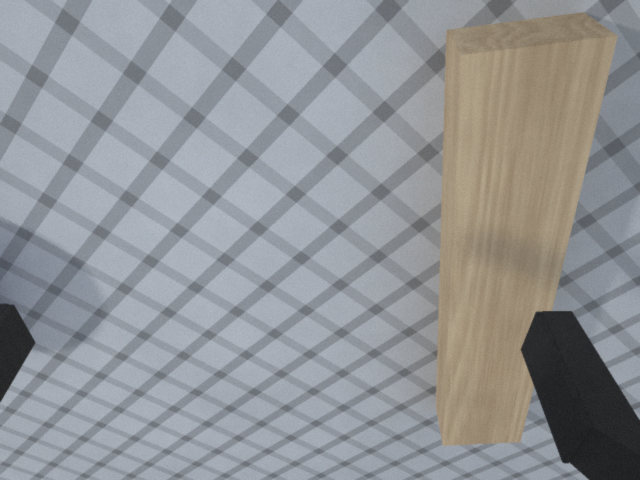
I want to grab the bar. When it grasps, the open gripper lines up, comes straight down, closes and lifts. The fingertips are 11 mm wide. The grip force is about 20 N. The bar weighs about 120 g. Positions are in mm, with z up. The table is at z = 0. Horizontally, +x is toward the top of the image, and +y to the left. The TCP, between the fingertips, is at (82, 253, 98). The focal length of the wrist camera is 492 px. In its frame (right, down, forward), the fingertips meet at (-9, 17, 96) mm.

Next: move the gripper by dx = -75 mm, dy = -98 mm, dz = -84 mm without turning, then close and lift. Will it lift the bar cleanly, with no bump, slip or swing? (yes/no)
yes
